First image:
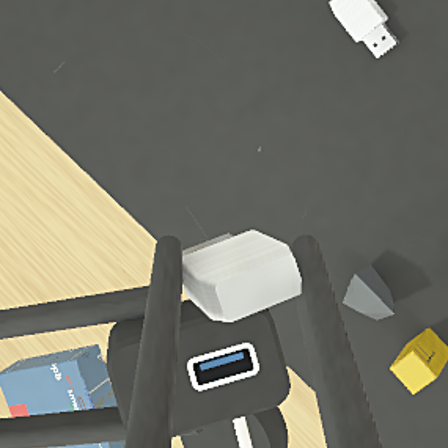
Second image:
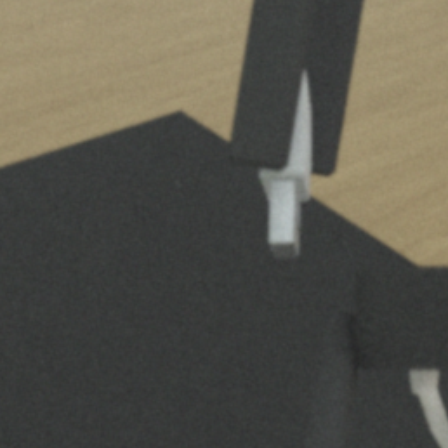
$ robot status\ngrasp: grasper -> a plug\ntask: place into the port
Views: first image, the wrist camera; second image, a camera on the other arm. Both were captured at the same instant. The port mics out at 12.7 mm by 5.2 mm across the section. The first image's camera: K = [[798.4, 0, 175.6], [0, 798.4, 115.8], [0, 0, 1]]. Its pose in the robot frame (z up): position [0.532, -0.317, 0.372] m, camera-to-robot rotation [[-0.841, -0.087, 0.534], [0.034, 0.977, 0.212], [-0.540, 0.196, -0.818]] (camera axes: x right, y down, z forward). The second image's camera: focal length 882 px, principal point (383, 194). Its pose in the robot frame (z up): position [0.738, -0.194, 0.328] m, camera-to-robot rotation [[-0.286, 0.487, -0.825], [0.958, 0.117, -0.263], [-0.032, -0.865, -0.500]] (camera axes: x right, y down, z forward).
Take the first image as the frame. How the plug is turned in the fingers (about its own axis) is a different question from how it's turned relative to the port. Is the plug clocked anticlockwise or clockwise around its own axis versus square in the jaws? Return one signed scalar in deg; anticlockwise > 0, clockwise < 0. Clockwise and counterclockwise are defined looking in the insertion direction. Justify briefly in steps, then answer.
Across its tip, its midline runs from (179, 263) to (231, 242)
Square in the fingers, that would run from (177, 254) to (233, 251)
So it's rolled about 18° anticlockwise
So: 18

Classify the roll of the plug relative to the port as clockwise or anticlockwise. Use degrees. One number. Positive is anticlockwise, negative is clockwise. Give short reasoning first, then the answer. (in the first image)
Across its tip, its midline runs from (179, 263) to (231, 242)
Matched to the port, that would run from (178, 261) to (232, 243)
So it's rolled about 2° anticlockwise
So: 2

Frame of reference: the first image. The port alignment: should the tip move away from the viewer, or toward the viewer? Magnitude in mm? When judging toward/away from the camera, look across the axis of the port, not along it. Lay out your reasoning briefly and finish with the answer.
The first image: tip at (205, 252), port at (223, 366)
The second image: tip at (284, 251), port at (424, 269)
Let g be the gap along the axis, d the offset away from the first image's camera, and s the offset to the right in the first image
s ≈ 3.3 mm
In the first image it looks -22.8 mm out along the axis: 0.38 g + 0.92 d - 0.02 s = -22.8
In the second image it looks 3.3 mm out along the axis: 1.0 g - 0.02 s = 3.3
Solving: g = 3.4 mm, d = -26.1 mm
So: 26.1 mm away

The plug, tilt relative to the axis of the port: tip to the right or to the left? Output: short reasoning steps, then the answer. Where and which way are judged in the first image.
Tip at (205, 252)
30 mm back along its center line: (250, 281)
If it were straight, that would be at (220, 295)
The difference has a component of 32.8 px to the right
At about 5.81 px/mm, that's 32.8 / 5.81 = 5.6 mm
Its rear end leans asin(5.6 / 30) = 11° that way, so its tip points to the left
So: left

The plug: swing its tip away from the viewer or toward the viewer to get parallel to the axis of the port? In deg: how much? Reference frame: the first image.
1° toward
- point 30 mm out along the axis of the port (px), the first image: (240, 431)
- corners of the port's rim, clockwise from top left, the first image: (191, 363), (248, 347), (254, 369), (198, 386)
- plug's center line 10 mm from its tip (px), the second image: (285, 199)
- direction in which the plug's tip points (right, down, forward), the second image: [0.01, 0.96, -0.29]
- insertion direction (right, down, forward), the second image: [-0.01, 0.99, -0.11]
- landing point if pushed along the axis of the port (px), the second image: (283, 268)
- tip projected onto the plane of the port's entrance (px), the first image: (204, 249)

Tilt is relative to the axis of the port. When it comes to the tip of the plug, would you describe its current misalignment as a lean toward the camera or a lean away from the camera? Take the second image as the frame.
Toward
